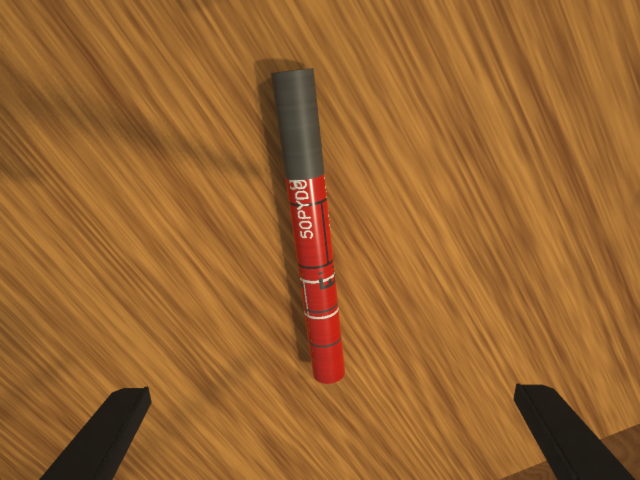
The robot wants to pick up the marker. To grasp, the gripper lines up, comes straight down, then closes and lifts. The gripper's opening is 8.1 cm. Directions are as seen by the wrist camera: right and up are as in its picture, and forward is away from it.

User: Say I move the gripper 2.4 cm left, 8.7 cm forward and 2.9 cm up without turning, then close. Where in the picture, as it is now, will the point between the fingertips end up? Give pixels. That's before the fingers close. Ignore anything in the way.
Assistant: [268, 251]

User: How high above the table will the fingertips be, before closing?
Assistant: 1.6 cm

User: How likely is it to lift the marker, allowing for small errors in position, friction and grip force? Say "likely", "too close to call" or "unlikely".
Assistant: unlikely

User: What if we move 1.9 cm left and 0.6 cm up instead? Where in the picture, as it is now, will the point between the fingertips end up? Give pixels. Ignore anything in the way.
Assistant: [244, 365]

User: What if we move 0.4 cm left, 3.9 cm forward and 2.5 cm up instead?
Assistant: [314, 267]

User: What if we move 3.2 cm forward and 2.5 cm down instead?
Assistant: [328, 441]

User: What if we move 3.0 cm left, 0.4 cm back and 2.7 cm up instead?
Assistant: [189, 272]

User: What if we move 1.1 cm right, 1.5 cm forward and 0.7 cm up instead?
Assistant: [370, 344]
